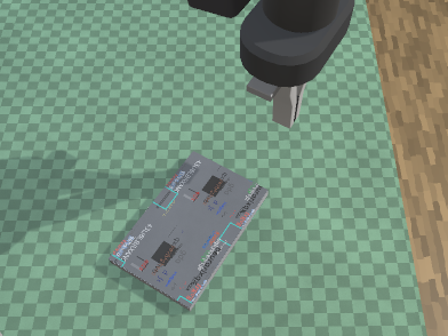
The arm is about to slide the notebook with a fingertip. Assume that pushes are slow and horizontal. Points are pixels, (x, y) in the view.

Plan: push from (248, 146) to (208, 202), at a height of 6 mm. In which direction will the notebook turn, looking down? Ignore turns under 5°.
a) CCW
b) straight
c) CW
b

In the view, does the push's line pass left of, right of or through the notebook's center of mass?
Through it

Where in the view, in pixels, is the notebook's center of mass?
(191, 225)

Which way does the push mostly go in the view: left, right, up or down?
down
